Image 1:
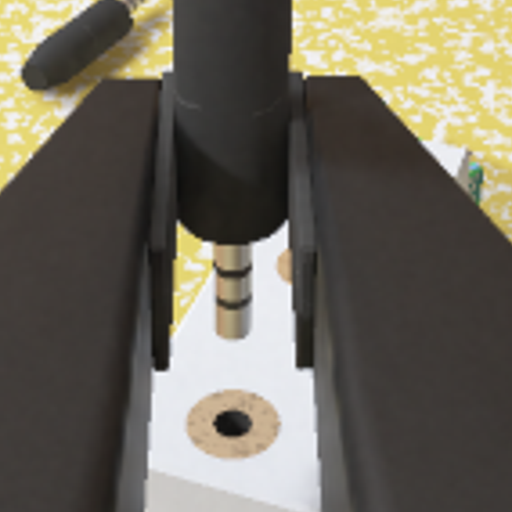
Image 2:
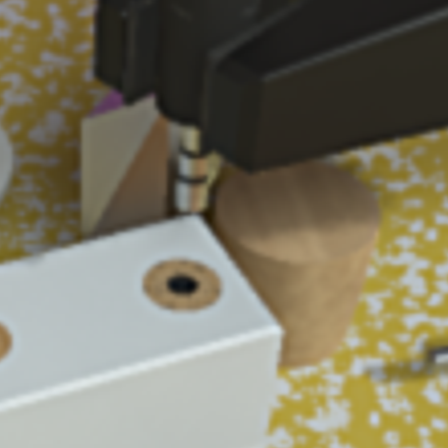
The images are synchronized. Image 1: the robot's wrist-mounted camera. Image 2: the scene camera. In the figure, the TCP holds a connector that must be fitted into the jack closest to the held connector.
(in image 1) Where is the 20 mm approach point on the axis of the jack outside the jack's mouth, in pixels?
x=232, y=262
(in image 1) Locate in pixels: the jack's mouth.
x=232, y=423
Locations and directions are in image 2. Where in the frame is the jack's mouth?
x=182, y=285
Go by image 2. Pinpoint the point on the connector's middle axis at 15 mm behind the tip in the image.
x=201, y=93
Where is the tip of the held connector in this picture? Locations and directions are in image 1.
x=233, y=332
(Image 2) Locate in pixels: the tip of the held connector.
x=189, y=205
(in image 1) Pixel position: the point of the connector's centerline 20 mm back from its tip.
x=232, y=155
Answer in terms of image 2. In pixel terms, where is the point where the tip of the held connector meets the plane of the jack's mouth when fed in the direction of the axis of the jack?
x=182, y=285
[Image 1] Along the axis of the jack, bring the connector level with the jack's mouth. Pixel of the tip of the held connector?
x=233, y=423
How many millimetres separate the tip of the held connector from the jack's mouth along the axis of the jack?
11.7 mm
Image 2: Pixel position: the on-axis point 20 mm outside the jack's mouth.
x=196, y=144
